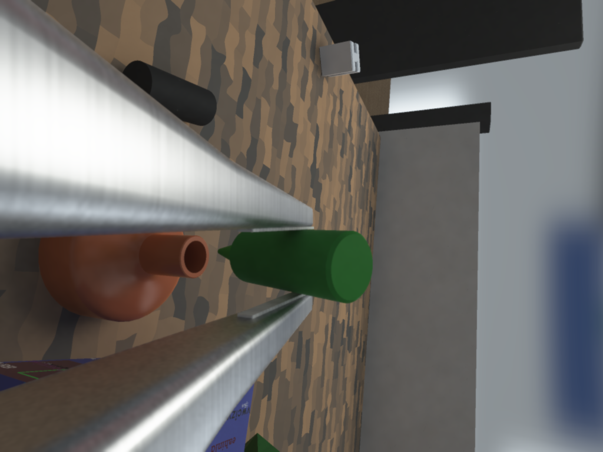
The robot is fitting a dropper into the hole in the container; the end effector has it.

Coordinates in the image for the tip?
(220, 251)

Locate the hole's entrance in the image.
(195, 256)

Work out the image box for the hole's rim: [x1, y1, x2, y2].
[184, 240, 206, 273]

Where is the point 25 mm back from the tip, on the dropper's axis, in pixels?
(255, 255)

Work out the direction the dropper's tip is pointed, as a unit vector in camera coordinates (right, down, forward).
[-0.69, -0.02, 0.73]

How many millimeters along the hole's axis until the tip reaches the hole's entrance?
12 mm

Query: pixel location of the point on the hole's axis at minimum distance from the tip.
(217, 258)

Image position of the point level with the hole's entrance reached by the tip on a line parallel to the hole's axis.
(198, 250)

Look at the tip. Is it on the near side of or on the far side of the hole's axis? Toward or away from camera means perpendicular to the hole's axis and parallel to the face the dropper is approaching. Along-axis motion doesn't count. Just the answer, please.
far side

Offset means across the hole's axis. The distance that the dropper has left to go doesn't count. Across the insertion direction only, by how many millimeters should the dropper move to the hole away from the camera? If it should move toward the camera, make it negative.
-1 mm

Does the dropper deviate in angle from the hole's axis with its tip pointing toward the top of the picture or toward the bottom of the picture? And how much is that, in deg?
2° up

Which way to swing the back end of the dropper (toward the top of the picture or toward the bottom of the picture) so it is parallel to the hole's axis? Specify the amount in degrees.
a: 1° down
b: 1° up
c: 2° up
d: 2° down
c

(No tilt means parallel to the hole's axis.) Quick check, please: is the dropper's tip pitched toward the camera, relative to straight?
No

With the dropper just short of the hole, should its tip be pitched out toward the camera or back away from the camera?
Out toward the camera
